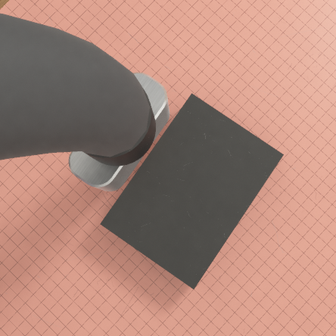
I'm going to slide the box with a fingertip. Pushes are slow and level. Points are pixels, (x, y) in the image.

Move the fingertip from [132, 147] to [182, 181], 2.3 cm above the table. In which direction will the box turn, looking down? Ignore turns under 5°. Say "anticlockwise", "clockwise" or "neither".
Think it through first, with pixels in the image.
In the image, it goes mostly right.
The center of mass is at [192, 190].
The push's line passes through the center of mass.
Pushing right, through the center of mass, slides it with almost no turn.
Answer: neither
